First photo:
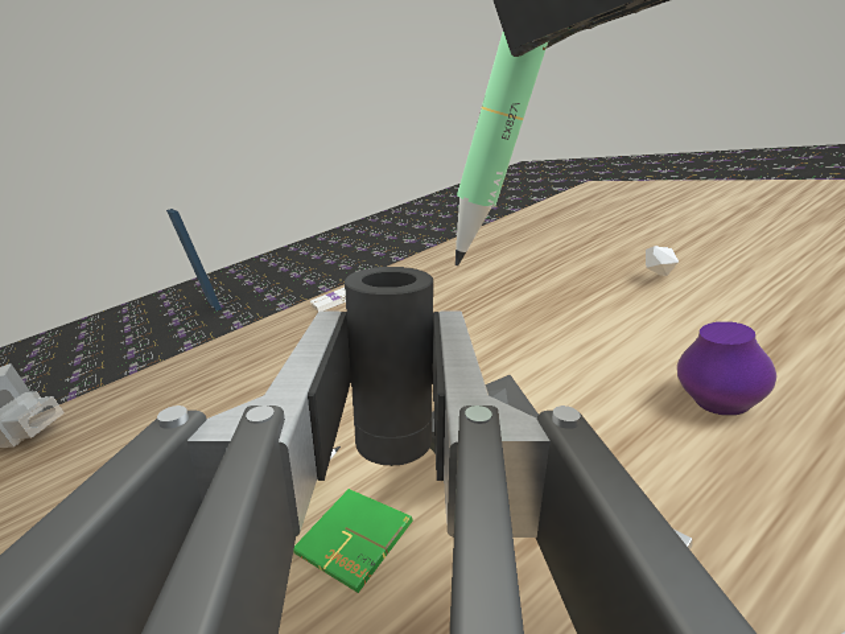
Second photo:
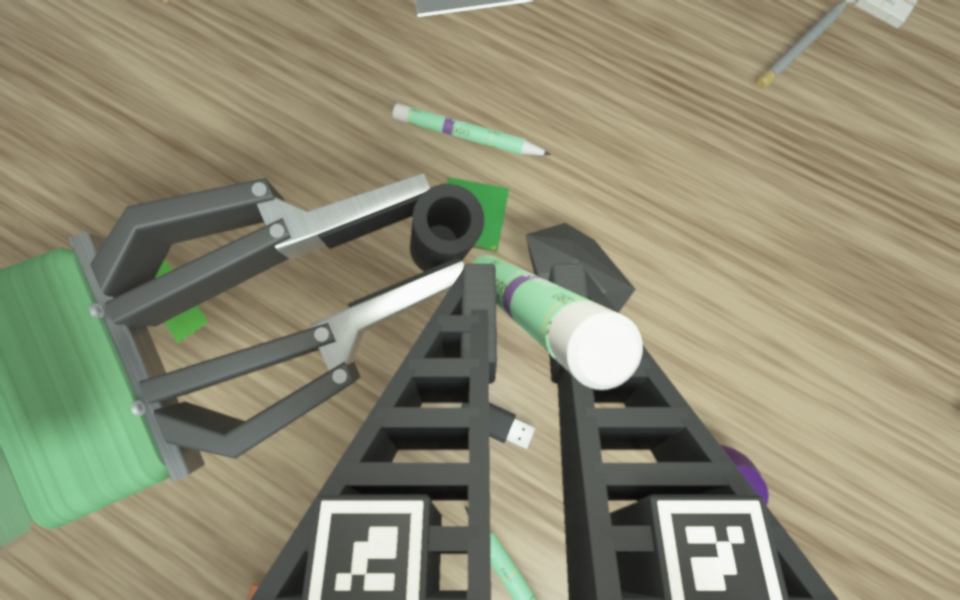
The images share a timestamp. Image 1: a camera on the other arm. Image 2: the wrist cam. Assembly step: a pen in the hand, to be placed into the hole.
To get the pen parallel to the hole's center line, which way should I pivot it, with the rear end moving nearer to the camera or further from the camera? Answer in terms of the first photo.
further
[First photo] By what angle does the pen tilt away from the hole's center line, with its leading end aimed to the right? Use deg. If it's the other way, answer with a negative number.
-14
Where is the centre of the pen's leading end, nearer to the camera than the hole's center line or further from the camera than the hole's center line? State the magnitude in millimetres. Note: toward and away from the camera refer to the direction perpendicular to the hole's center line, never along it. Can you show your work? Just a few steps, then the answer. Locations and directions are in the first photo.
The first photo: leading end at x=456, y=265, hole at x=389, y=278
The second photo: leading end at x=476, y=265, hole at x=449, y=218
Let g be the gap along the axis, d the offset away from the first photo's camera, and s the offset to the right in the first photo
s ≈ 18.4 mm
In the first photo it looks 3.1 mm out along the axis: 0.95 g + 0.3 d - 0.02 s = 3.1
In the second photo it looks 14.1 mm across the axis (right is positive): 0.71 d + 0.7 s = 14.1
Solving: g = 3.1 mm, d = 1.7 mm
Final answer: further, 1.7 mm
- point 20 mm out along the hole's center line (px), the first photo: x=387, y=203
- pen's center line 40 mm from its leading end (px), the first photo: x=503, y=109
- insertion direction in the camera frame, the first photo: [0.00, 0.93, 0.38]
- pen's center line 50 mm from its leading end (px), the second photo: x=511, y=288
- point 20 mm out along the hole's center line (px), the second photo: x=455, y=201
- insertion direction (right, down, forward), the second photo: [-0.16, 0.09, 0.98]
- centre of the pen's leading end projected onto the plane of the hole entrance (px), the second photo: x=475, y=267
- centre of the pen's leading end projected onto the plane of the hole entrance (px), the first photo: x=456, y=276
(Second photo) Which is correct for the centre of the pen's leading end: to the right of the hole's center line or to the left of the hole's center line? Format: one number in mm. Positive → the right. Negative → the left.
8.9
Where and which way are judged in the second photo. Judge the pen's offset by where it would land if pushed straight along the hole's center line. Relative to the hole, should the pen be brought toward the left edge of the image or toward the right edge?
It should be brought toward the left edge.
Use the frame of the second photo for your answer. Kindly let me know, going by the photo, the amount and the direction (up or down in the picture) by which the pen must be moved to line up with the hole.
Up, 16.2 mm
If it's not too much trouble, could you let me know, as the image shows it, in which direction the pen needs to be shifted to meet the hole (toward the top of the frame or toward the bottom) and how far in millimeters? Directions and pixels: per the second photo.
Toward the top of the frame, 16.2 mm
